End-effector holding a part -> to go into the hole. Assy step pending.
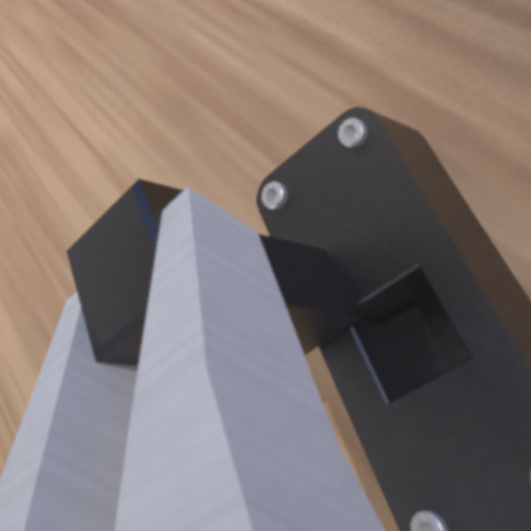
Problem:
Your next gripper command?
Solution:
Move the part 3.0 mm down in the image and 18.6 mm closer to the camera. Then guide it straight in.
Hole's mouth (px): (402, 333)
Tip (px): (314, 302)
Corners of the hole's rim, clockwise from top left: (345, 313), (417, 266), (469, 357), (387, 401)
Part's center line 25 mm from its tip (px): (226, 287)
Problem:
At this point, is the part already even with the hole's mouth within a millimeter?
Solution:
Yes
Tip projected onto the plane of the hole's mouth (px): (315, 302)
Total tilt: 0°
